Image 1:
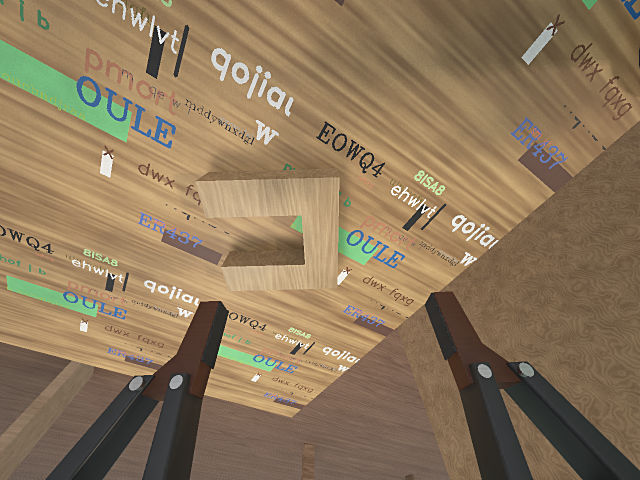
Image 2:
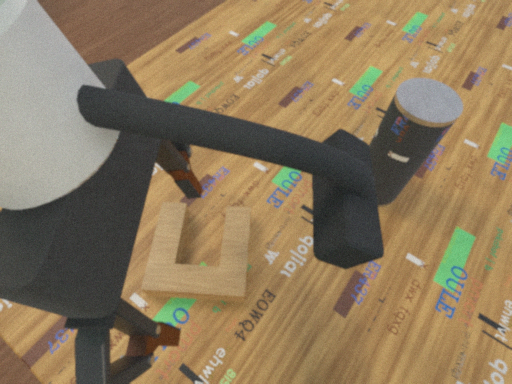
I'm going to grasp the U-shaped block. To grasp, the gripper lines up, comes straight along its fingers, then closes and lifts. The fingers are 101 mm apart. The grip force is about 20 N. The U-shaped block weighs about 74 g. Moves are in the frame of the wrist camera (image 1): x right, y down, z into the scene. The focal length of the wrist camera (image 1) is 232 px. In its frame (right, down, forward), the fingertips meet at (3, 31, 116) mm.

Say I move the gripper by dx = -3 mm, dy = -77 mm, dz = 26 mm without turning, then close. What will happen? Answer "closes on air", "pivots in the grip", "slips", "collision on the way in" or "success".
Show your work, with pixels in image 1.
Open fingertips: (238, 169) and (403, 162)
Their height above the table: 21 mm
Way in: a finger hits the U-shaped block at (224, 180).
Answer: collision on the way in
